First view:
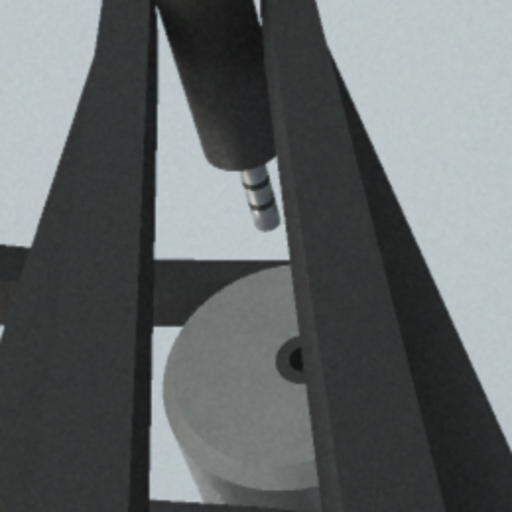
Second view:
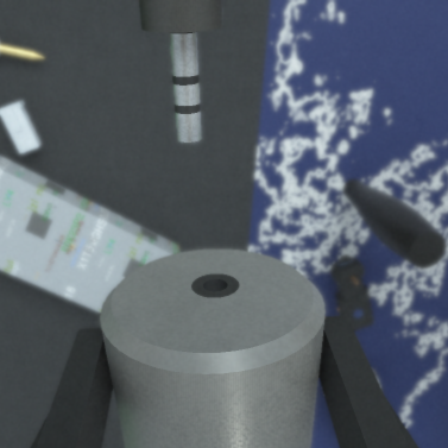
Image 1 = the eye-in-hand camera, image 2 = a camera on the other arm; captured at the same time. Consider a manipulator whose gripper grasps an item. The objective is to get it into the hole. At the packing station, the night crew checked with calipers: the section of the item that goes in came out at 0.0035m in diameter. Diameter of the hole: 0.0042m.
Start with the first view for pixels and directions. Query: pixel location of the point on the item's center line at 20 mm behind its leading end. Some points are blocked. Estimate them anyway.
(234, 103)
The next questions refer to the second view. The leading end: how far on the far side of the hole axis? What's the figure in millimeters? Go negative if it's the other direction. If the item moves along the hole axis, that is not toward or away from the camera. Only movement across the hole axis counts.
-0.6
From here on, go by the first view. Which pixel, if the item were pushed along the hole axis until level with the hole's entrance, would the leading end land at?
(301, 341)
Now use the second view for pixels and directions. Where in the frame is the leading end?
(189, 142)
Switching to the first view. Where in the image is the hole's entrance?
(303, 358)
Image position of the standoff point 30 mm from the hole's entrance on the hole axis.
(259, 204)
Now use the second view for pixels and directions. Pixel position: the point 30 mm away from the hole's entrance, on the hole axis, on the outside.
(207, 90)
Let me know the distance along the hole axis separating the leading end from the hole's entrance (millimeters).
23.5
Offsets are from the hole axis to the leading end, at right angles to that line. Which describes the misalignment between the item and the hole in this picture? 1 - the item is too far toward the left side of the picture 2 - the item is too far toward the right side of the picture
1
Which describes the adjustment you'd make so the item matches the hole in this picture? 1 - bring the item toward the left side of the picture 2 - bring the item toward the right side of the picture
2
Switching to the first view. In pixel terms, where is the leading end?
(268, 224)
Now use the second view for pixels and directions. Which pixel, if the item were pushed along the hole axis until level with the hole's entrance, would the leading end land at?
(198, 288)
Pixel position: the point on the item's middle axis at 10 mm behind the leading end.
(184, 63)
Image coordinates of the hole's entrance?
(215, 285)
